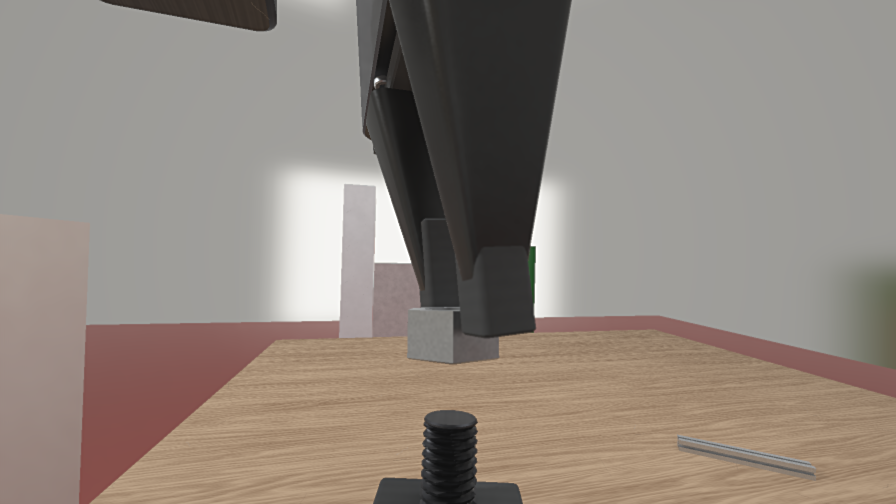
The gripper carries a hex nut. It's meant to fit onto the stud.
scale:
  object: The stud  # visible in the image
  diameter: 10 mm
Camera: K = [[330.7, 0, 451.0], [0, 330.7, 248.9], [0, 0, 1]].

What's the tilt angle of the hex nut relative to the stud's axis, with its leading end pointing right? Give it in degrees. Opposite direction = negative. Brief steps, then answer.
Leading end at (453, 354)
10 mm back along its center line: (453, 300)
If it were straight, that would be at (455, 300)
The difference has a component of 1.8 px left
At about 5.19 px/mm, that's 1.8 / 5.19 = 0.3 mm
Its rear end leans asin(0.3 / 10) = 2° that way, so its leading end points right
Answer: 2
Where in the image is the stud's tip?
(450, 416)
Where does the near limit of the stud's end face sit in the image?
(450, 425)
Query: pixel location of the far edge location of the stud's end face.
(451, 409)
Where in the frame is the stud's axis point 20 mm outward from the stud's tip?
(454, 305)
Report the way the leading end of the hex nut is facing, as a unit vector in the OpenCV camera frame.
[0.00, 0.99, -0.14]
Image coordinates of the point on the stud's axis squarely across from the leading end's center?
(452, 354)
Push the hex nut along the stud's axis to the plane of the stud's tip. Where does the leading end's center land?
(451, 416)
